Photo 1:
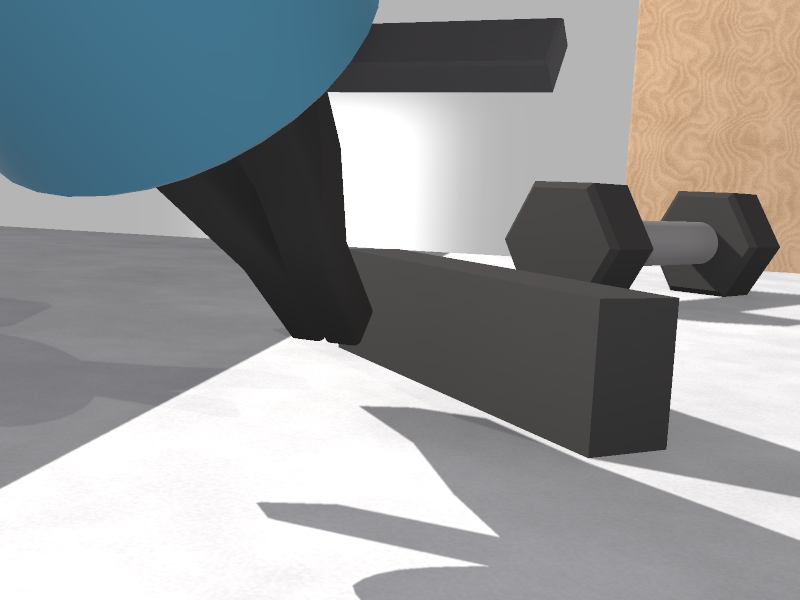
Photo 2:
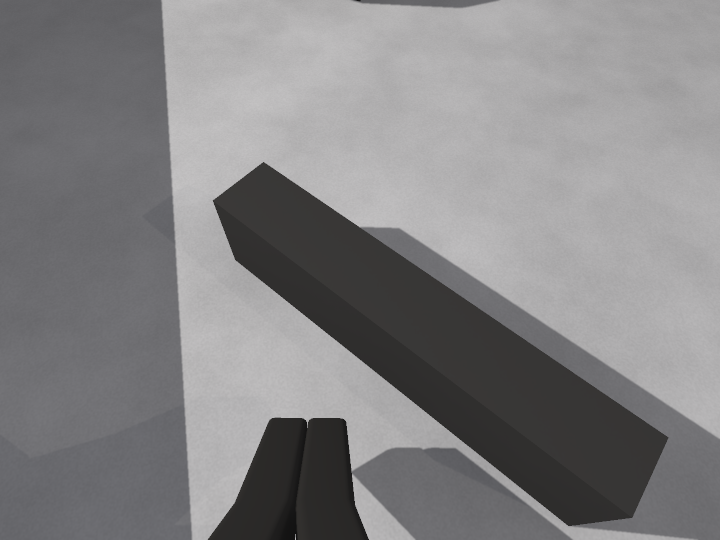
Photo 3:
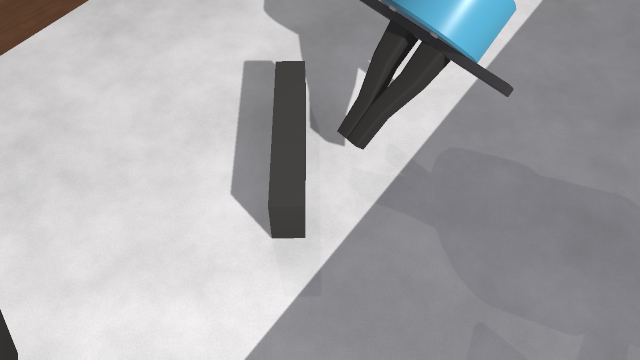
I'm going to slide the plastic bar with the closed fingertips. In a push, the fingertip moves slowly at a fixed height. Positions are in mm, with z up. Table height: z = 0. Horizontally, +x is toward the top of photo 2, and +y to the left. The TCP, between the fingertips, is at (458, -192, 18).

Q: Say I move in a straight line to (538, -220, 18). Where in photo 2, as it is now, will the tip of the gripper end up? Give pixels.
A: (404, 189)

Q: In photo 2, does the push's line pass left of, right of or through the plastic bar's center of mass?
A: Left of it

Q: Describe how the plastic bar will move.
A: It slides, and turns clockwise by about 40° (seen from above).
